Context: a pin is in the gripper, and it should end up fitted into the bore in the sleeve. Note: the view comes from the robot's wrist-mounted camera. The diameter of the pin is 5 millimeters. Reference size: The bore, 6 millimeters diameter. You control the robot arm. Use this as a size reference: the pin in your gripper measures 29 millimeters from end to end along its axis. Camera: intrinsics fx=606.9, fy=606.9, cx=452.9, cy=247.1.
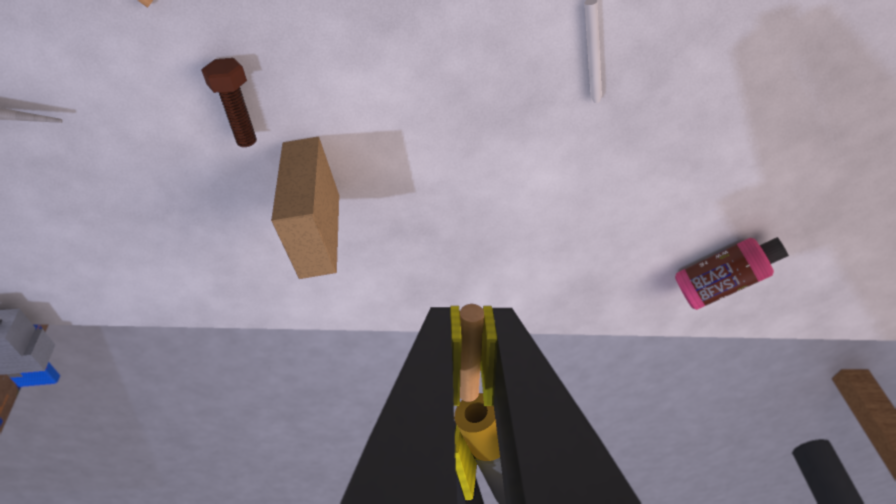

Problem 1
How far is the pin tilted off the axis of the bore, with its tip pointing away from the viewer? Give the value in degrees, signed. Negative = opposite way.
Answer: 7
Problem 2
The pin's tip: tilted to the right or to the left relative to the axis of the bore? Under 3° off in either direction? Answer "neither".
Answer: Left
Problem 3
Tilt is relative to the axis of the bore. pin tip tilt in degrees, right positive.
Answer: -15
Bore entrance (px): [476, 412]
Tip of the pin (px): [468, 392]
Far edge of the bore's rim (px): [471, 403]
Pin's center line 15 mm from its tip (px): [470, 354]
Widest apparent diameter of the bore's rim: 24 px
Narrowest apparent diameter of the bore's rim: 20 px
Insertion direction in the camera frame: [0.28, 0.72, 0.63]
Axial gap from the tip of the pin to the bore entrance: 0.008 m
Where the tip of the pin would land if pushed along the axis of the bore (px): [477, 412]
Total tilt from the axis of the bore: 17°
